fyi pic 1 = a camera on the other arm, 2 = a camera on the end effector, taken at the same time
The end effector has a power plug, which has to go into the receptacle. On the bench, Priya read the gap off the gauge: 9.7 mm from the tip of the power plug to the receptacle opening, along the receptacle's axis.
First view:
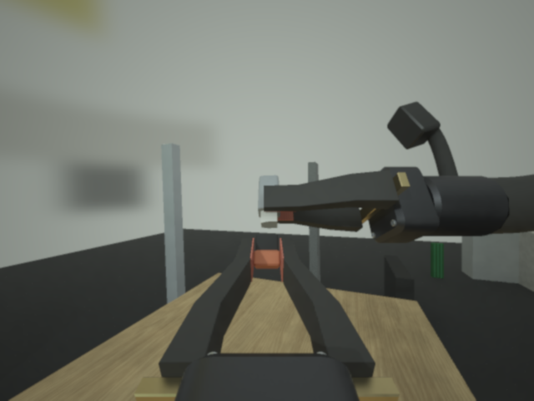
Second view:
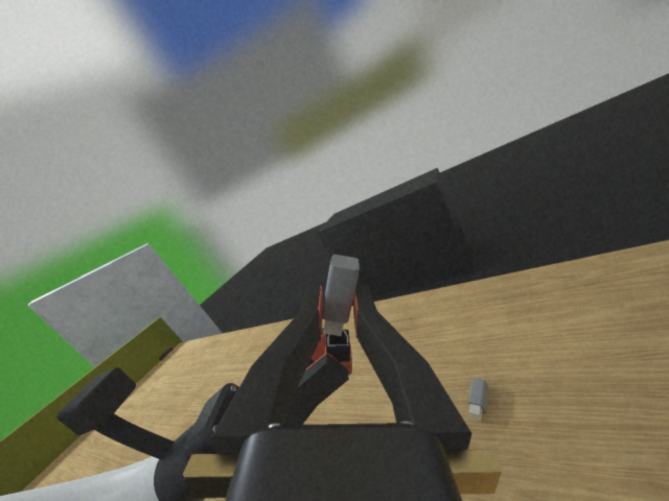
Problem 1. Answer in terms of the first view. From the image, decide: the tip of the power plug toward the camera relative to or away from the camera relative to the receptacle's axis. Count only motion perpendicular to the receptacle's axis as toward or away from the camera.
Toward
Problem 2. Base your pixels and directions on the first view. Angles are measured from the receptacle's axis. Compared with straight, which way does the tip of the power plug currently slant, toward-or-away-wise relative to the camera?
Toward the camera
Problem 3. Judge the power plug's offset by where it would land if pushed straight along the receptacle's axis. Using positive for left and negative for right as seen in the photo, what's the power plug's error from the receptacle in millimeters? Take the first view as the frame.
-1.9 mm
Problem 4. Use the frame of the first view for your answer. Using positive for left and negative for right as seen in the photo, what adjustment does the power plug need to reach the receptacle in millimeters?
+1.9 mm
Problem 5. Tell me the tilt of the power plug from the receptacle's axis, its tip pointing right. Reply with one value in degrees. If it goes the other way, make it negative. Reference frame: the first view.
-0.2
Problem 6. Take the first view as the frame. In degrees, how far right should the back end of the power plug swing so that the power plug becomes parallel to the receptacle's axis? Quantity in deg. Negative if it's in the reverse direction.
-0.2
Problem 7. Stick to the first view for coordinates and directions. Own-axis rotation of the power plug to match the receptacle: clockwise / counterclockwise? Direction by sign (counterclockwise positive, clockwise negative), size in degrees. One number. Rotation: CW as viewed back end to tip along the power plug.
3.7
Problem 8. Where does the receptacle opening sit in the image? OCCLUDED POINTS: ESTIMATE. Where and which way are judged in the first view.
(266, 237)
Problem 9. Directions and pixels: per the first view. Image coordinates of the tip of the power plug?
(269, 225)
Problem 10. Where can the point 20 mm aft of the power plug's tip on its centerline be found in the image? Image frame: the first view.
(269, 205)
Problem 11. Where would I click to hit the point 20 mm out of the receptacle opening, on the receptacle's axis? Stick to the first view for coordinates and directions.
(266, 215)
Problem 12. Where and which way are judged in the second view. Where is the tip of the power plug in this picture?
(332, 328)
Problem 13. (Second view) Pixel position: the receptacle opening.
(337, 337)
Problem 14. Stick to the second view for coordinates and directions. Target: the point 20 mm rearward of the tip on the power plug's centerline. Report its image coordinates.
(337, 302)
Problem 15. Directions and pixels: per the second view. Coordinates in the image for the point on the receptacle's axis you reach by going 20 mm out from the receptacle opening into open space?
(337, 313)
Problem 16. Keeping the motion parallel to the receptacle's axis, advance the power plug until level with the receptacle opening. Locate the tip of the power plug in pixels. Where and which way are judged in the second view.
(333, 339)
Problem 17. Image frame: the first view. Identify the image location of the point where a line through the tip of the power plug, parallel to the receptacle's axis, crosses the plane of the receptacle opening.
(269, 236)
